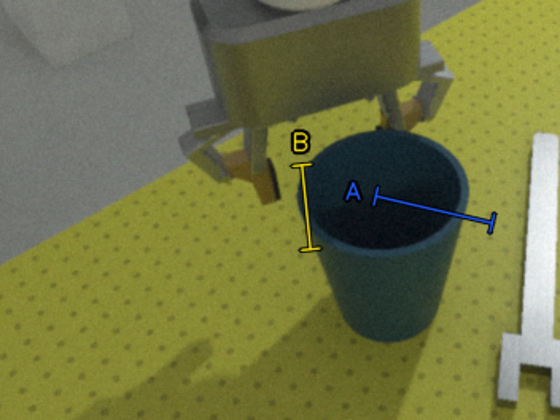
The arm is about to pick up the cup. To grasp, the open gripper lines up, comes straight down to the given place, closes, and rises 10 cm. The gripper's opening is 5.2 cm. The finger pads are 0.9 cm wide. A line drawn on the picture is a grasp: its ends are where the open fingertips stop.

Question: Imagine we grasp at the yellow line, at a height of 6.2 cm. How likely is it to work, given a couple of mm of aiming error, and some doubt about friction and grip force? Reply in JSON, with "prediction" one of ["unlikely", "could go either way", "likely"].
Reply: {"prediction": "unlikely"}
